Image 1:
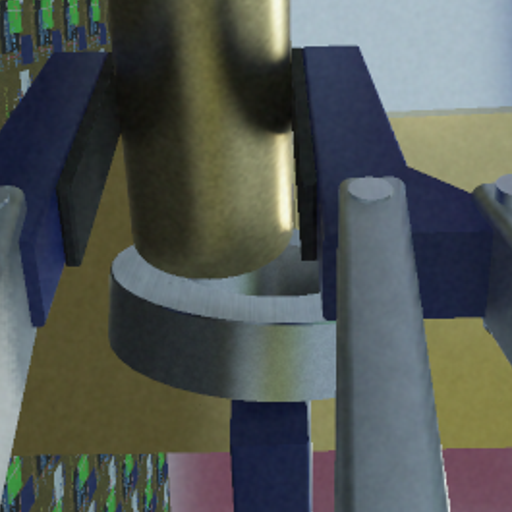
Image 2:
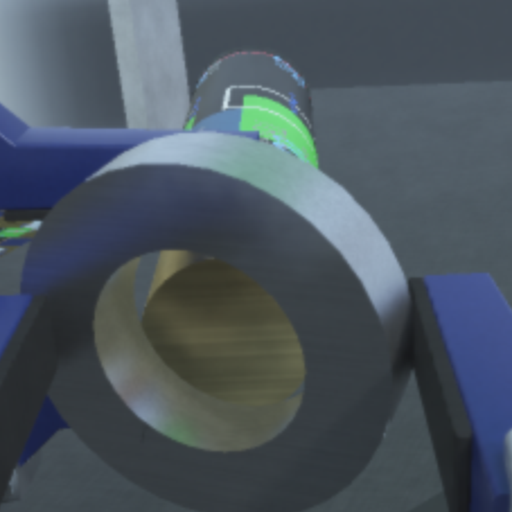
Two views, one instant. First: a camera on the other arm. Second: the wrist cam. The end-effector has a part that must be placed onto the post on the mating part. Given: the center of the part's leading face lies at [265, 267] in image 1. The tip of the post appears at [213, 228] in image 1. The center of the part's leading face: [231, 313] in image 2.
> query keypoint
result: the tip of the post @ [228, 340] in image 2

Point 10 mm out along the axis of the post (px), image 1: [215, 278]
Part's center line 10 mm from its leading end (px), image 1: [262, 325]
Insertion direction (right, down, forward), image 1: [-0.02, -0.89, -0.46]
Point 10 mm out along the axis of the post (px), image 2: [225, 371]
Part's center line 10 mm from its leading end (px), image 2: [200, 350]
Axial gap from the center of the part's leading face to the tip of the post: 9.0 mm
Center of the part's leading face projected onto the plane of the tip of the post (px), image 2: [233, 287]
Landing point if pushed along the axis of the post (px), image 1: [264, 222]
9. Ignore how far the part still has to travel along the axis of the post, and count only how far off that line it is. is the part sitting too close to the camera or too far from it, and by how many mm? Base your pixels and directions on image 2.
too close to the camera, 8.2 mm
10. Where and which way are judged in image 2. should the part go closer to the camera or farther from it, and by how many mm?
farther from the camera, 8.2 mm
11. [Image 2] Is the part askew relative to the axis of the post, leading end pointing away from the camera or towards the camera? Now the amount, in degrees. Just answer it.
Towards, 8°
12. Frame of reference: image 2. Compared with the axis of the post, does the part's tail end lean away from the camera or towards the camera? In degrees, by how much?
Away, 8°
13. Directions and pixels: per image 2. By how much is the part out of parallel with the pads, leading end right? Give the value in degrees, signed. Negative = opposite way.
21
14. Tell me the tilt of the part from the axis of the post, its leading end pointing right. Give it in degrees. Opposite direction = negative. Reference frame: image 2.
20
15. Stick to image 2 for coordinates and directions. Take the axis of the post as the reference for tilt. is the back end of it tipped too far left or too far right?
left
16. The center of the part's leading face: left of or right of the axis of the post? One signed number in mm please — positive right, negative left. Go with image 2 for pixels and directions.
0.0
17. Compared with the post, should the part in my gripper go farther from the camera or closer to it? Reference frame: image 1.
It should go closer to the camera.
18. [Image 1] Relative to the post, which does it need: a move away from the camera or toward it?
toward
